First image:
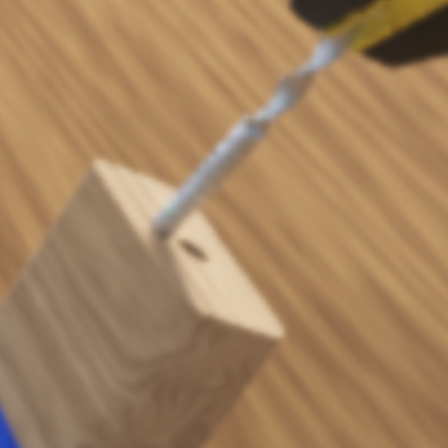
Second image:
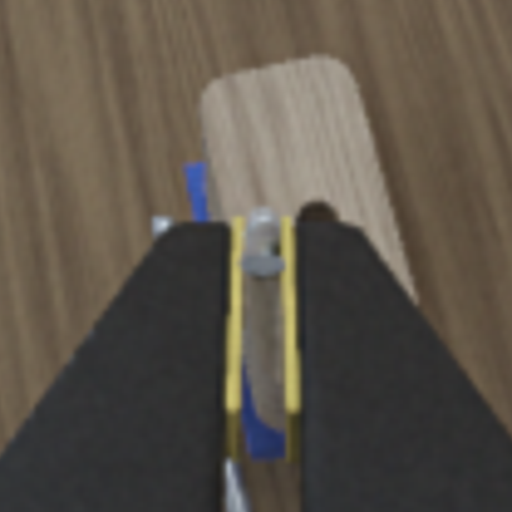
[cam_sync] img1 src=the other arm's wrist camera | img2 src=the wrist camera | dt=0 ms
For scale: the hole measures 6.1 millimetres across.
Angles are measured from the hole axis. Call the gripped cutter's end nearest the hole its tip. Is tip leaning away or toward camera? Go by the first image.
away

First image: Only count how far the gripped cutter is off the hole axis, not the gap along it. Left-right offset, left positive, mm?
6.7 mm

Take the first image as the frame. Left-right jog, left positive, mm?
-6.7 mm

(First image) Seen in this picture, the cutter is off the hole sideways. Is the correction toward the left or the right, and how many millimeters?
Toward the right, 6.7 mm

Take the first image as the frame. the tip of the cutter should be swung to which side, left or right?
right

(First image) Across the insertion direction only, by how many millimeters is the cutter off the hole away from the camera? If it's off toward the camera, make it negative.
-3.9 mm

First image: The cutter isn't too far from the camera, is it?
No, it isn't.
